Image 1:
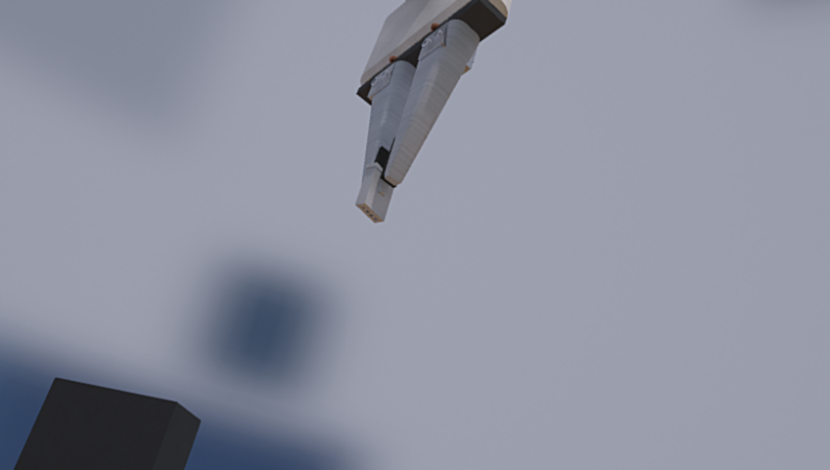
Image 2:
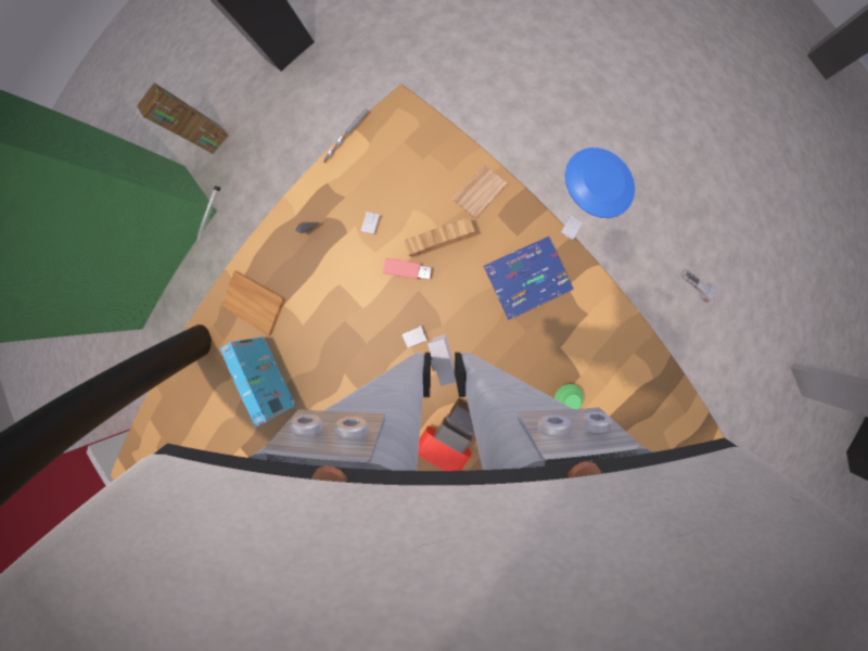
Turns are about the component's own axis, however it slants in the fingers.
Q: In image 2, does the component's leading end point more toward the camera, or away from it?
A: Away
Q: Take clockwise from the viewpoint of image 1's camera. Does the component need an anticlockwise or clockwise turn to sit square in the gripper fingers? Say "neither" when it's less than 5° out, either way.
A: Anticlockwise
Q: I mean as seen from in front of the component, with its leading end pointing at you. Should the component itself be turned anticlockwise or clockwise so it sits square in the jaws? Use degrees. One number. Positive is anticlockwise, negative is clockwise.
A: 16.6
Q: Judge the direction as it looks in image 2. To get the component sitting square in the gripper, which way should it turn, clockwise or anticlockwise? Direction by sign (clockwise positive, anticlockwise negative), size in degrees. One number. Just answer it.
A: 16.6
